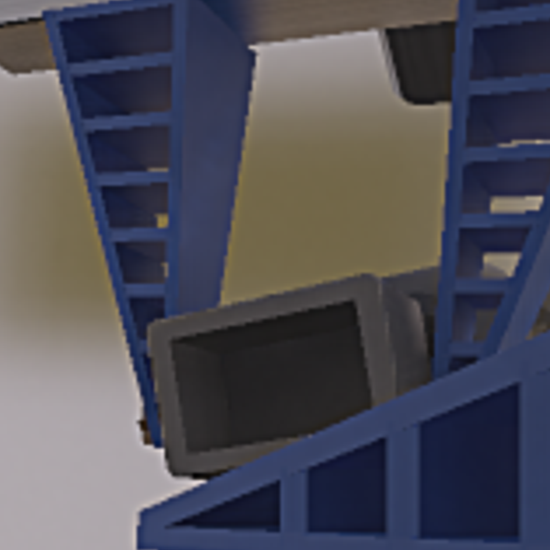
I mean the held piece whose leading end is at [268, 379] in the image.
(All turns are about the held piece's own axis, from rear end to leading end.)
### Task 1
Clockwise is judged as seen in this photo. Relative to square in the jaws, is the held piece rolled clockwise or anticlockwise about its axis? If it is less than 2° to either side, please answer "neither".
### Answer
anticlockwise

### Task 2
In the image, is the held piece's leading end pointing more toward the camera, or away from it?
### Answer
toward

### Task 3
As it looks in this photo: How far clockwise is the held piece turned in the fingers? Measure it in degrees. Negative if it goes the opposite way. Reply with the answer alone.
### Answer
-13

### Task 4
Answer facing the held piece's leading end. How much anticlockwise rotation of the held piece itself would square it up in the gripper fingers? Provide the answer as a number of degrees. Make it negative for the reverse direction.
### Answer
-13
